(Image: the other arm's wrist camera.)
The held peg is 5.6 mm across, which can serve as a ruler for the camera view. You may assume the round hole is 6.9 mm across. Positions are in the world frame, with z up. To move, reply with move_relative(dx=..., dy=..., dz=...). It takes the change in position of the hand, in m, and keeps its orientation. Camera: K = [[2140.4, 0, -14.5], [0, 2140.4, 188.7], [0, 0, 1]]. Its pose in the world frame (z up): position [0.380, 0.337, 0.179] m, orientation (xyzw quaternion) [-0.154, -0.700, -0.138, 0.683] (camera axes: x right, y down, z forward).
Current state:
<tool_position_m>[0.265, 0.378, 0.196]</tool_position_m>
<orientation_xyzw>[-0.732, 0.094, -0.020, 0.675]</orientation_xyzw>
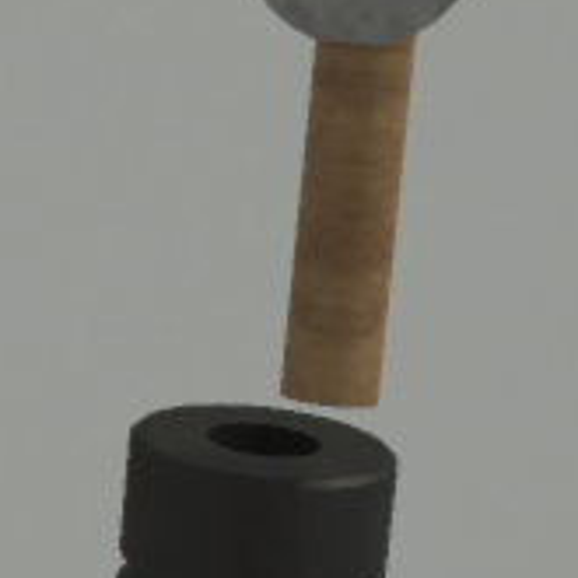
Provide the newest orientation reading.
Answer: [-0.732, 0.094, -0.020, 0.675]
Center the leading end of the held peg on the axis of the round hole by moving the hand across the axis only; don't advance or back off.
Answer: move_relative(dx=-0.006, dy=0.001, dz=-0.003)
